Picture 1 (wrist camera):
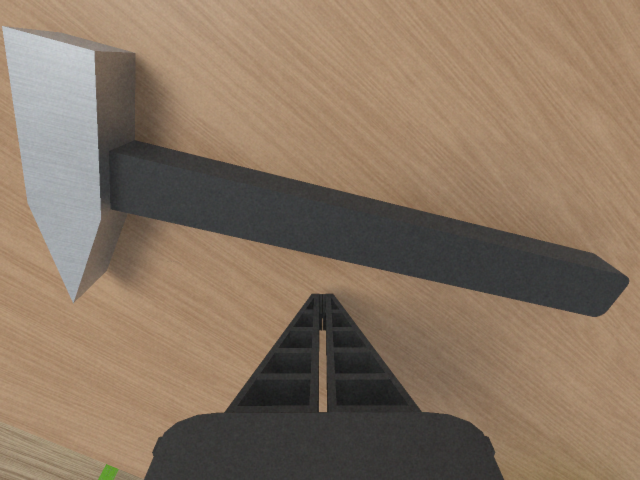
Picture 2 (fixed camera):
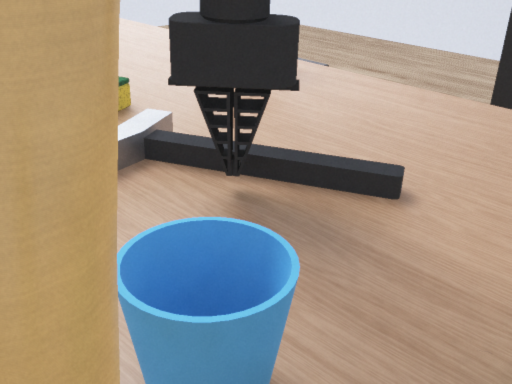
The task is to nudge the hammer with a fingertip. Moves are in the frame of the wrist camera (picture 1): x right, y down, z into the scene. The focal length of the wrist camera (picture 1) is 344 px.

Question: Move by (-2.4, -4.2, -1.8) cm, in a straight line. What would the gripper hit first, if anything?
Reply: The hammer

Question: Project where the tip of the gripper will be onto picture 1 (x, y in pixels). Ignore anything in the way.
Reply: (273, 222)
